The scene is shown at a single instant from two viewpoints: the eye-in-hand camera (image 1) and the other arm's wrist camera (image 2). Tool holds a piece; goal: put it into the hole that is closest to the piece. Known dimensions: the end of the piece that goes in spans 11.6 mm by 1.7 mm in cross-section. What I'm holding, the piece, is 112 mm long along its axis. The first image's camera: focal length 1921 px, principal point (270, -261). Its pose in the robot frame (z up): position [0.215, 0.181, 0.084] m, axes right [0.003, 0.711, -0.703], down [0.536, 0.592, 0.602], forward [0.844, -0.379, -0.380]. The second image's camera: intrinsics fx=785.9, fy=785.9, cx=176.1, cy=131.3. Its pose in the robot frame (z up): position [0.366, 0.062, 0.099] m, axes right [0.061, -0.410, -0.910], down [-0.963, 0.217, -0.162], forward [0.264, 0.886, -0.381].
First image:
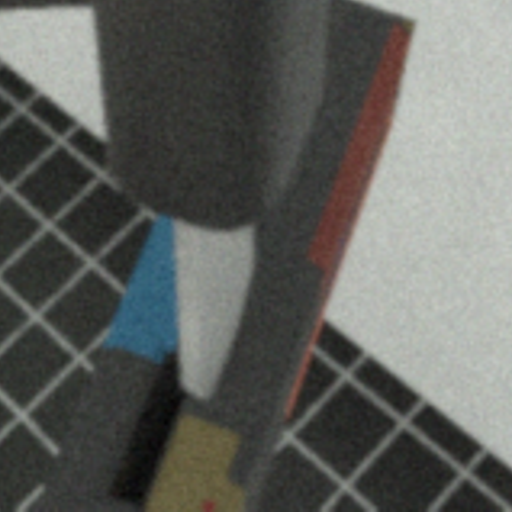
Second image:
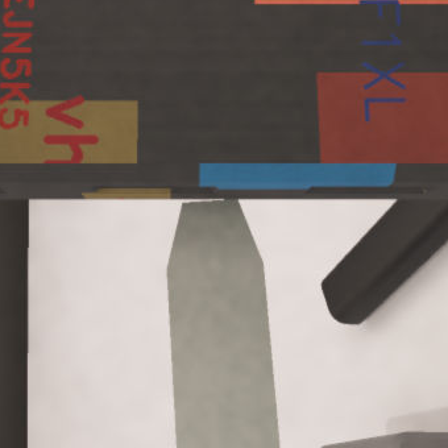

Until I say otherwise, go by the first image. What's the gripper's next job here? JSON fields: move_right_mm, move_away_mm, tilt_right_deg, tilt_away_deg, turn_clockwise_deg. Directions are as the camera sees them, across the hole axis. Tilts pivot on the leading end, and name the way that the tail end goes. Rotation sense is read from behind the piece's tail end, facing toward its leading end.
{"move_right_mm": -5.3, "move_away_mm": -5.1, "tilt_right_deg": 1, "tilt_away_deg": -4, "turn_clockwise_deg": 0}
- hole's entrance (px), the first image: (154, 424)
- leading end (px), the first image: (218, 362)
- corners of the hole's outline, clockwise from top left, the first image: (166, 346), (199, 359), (141, 506), (106, 492)
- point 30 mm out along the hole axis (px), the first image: (151, 306)
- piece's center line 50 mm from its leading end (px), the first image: (216, 72)
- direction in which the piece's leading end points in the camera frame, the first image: [-0.02, 0.63, 0.77]
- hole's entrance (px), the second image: (155, 190)
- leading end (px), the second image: (210, 201)
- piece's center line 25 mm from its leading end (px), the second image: (225, 416)
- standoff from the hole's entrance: 0.8 mm
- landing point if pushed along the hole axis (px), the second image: (209, 194)
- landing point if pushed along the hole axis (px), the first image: (218, 365)
